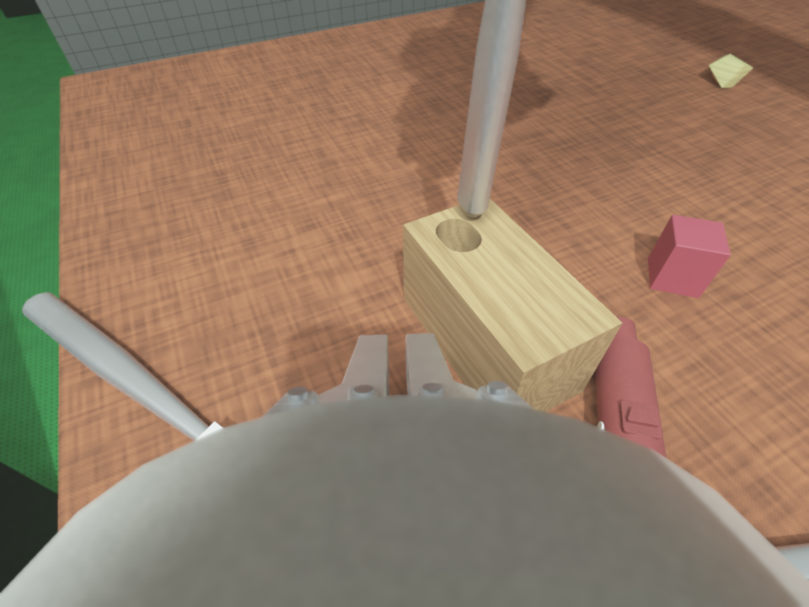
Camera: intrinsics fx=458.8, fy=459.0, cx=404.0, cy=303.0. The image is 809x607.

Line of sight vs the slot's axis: 49 deg
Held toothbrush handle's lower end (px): [471, 210]

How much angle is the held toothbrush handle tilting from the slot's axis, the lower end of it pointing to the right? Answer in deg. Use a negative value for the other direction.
-1

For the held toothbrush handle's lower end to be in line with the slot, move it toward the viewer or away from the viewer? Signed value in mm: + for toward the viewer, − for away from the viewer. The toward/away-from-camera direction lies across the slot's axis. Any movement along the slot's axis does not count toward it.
+11.0

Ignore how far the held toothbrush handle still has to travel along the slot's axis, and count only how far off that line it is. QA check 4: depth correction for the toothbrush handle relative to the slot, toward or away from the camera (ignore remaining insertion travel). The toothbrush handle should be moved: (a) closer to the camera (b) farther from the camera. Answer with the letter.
a
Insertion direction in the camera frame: [0.01, 0.65, 0.76]
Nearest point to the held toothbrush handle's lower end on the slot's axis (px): [459, 226]
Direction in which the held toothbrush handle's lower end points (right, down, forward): [-0.01, 0.62, 0.78]
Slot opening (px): [458, 234]
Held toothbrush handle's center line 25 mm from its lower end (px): [479, 157]

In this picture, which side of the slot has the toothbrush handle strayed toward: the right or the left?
It has strayed toward the right.

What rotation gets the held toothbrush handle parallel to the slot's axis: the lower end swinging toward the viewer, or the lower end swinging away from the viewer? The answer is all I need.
Toward

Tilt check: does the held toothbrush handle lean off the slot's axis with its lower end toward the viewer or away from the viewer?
Away
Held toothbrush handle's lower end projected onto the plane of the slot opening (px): [469, 218]
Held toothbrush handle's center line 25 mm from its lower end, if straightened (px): [478, 156]
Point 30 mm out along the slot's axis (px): [465, 170]

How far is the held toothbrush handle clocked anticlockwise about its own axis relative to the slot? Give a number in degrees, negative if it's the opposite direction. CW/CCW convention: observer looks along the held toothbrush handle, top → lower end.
-2
